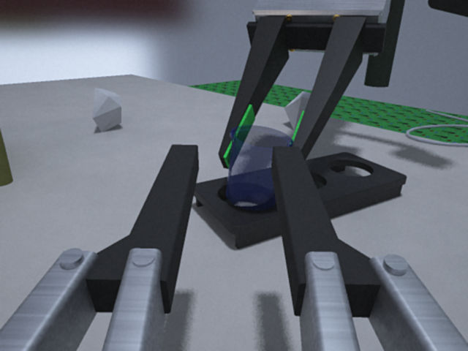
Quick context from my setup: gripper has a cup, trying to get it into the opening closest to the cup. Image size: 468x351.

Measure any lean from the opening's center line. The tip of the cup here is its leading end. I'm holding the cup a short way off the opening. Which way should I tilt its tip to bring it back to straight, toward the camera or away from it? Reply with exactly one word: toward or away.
toward

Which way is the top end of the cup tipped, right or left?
It's tipped right.

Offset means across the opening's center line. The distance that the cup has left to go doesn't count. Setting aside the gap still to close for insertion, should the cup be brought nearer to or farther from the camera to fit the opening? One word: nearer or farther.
farther

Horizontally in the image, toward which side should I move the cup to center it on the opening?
The left.

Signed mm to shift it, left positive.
4 mm
